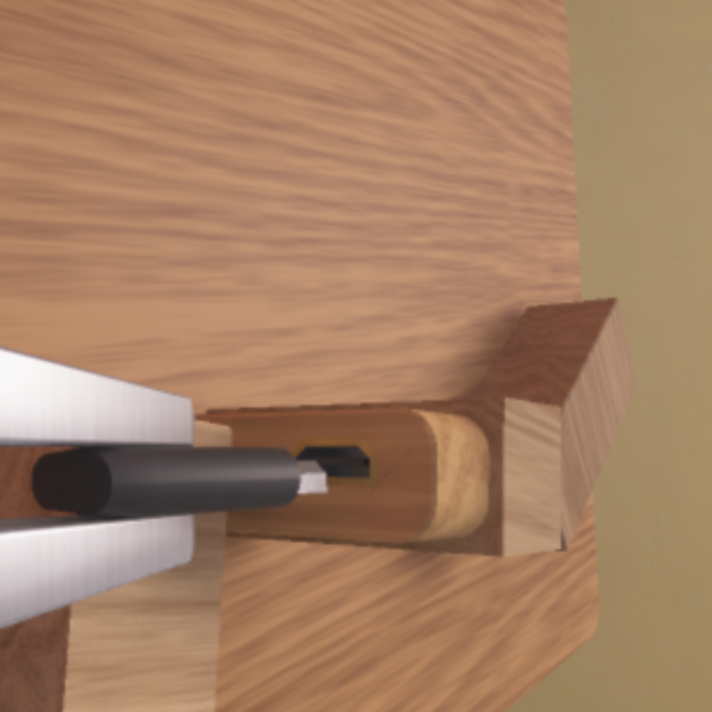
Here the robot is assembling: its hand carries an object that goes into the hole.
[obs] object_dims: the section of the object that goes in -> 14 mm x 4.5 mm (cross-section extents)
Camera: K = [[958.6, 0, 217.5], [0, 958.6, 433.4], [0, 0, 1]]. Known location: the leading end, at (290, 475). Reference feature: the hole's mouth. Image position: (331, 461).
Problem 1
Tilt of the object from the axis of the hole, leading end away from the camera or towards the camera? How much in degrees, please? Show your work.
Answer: Leading end at (290, 475)
30 mm back along its center line: (147, 480)
If it were straight, that would be at (155, 474)
The difference has a component of 8.2 px away from the camera
At about 5.55 px/mm, that's 8.2 / 5.55 = 1.5 mm
Its back end leans asin(1.5 / 30) = 3° that way, so its leading end points towards the camera
So: 3 deg towards
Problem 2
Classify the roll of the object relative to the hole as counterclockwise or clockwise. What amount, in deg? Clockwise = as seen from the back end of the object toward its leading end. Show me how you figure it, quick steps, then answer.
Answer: Across its leading end, its midline runs from (290, 461) to (290, 490)
Matched to the hole, that would run from (290, 461) to (290, 490)
So it's rolled about 0°
So: 0 deg
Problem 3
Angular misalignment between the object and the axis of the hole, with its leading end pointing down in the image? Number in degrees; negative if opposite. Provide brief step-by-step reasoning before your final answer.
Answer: Leading end at (290, 475)
30 mm back along its center line: (147, 480)
If it were straight, that would be at (155, 474)
The difference has a component of 6.3 px down in the image
At about 7.69 px/mm, that's 6.3 / 7.69 = 0.8 mm
Its back end leans asin(0.8 / 30) = 2° that way, so its leading end points up in the image
So: -2
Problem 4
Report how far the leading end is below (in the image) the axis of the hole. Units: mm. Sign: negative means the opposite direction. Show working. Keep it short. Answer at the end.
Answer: Leading end at (290, 475), hole at (331, 461)
Gap along the axis ≈ 11.8 mm
Pushed straight in, it lands at (332, 476)
Its miss has a component of 14.5 px down in the image
Scale that way ≈ 6.13 px/mm
Offset = 14.5 / 6.13 = 2.4 mm
So: 2.4
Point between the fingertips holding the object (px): (180, 479)
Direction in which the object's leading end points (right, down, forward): [0.68, 0.01, 0.73]
